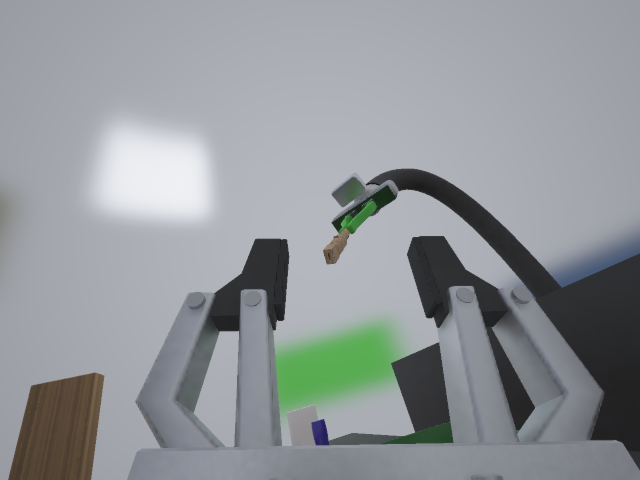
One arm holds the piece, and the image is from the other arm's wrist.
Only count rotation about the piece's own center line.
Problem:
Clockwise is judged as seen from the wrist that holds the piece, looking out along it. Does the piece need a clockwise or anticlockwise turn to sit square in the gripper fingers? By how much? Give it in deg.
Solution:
Clockwise, 21 degrees
